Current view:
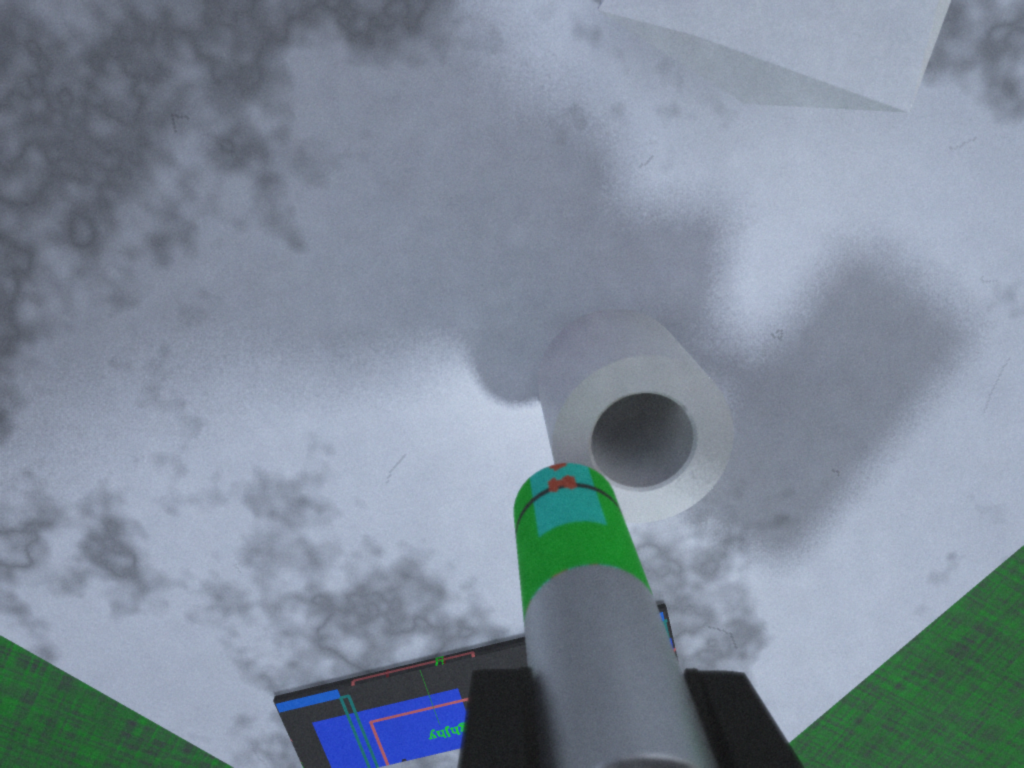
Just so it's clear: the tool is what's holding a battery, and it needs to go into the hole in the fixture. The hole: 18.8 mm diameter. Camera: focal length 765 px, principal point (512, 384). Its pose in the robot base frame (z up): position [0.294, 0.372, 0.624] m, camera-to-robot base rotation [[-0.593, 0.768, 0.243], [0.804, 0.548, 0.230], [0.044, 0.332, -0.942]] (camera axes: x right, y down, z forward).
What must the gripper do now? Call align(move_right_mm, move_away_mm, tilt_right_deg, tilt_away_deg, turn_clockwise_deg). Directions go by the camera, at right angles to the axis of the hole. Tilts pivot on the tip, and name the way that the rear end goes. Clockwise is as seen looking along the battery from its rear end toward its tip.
align(17.1, -3.8, 0, 1, 0)
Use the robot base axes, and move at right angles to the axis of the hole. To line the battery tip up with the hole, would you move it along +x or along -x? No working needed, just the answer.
-x
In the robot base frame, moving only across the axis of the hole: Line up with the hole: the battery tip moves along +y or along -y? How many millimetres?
6.4 mm +y
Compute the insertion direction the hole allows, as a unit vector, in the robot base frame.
[0.00, 0.00, -1.00]
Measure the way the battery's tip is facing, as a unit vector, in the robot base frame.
[0.01, 0.01, -1.00]
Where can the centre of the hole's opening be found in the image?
(643, 442)
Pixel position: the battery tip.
(565, 509)
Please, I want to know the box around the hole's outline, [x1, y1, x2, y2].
[591, 394, 694, 488]
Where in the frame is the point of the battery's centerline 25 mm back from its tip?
(584, 591)
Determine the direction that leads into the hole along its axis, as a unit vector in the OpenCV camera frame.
[-0.04, -0.33, 0.94]
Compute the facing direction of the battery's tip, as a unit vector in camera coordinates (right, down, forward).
[-0.04, -0.32, 0.95]
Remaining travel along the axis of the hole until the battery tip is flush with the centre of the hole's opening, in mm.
7.3 mm
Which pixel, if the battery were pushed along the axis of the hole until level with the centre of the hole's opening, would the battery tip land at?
(560, 490)
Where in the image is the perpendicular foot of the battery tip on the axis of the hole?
(651, 459)
